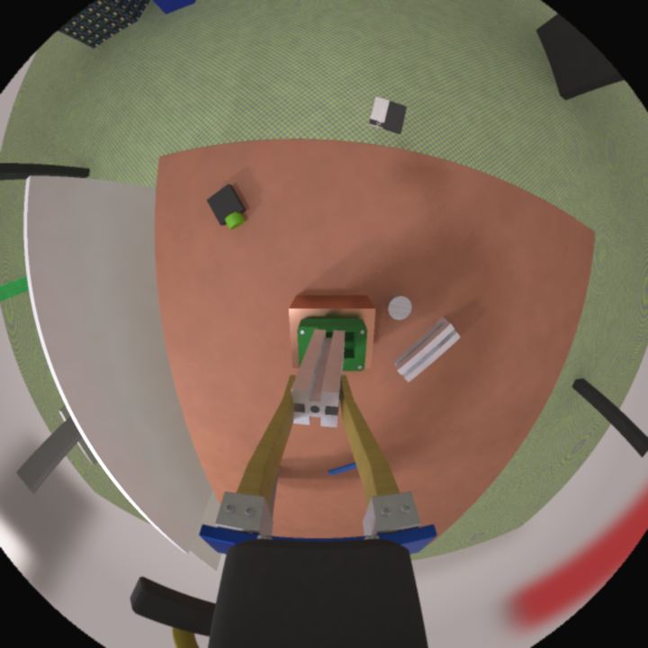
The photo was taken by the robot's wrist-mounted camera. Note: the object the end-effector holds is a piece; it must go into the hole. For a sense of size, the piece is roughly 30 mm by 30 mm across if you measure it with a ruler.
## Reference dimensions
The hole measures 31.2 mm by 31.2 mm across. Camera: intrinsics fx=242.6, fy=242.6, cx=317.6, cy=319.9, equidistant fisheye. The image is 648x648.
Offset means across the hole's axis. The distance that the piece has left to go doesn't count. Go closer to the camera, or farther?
Farther.
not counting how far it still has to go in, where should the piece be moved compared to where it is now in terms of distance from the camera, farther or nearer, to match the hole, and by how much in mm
farther, 7.4 mm
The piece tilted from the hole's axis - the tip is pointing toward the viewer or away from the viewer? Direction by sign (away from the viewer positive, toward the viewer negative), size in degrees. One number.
+1
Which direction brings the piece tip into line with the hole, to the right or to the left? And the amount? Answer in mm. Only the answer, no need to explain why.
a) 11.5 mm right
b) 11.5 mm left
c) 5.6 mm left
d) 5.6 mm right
a
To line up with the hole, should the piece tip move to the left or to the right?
right
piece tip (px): [329, 343]
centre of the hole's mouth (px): [340, 345]
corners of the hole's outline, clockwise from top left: [325, 331], [355, 332], [354, 358], [326, 358]
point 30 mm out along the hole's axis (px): [341, 359]
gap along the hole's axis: 10.1 mm
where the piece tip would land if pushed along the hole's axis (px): [329, 339]
